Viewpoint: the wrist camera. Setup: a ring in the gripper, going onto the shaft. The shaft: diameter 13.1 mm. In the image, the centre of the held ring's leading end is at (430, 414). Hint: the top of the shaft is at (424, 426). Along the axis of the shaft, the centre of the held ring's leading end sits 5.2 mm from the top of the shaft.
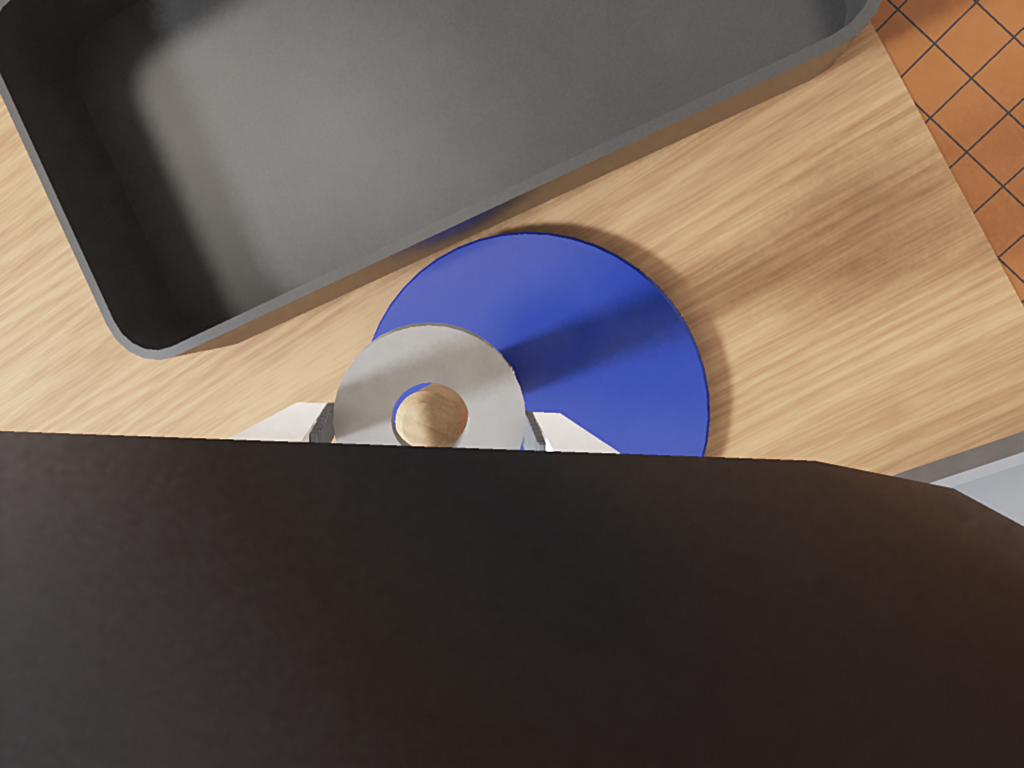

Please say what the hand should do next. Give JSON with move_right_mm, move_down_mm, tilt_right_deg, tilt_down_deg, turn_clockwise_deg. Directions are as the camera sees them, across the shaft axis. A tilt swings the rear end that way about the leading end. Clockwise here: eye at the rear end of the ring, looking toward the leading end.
{"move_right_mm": -3.1, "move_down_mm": 3.6, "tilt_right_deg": -17, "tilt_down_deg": -3, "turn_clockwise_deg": 0}
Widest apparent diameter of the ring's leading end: 186 px
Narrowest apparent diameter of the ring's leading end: 178 px
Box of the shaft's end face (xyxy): [401, 402, 447, 449]
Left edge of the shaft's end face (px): (401, 425)
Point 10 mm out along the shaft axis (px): (406, 438)
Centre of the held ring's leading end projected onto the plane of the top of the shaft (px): (439, 408)
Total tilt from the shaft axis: 18°
